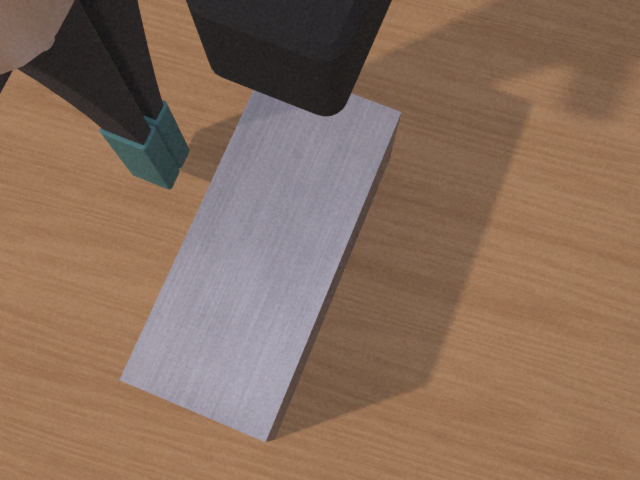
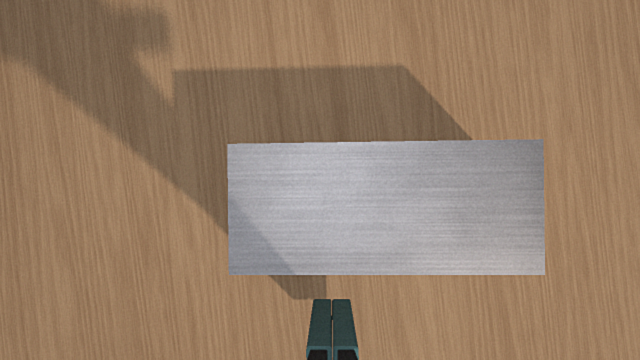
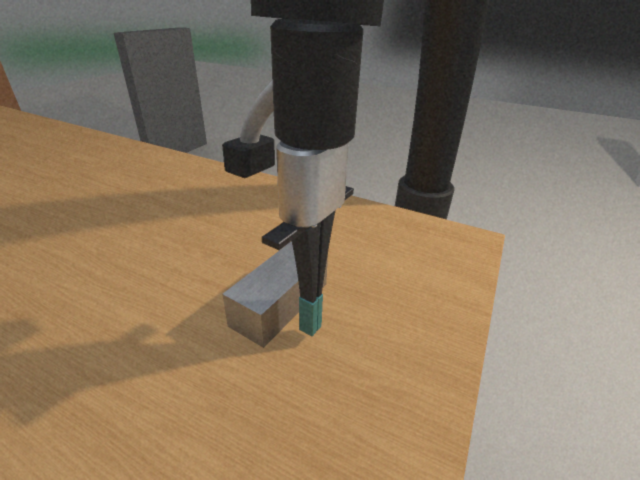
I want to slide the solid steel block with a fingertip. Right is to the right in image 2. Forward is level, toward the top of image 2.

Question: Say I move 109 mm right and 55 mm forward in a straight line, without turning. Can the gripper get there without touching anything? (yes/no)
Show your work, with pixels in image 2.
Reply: Path of the gripper's tip: (331, 315) to (582, 193)
Height above the table: 12 mm to 12 mm
After 46 mm, a finger hits the solid steel block at (456, 274).
Answer: no
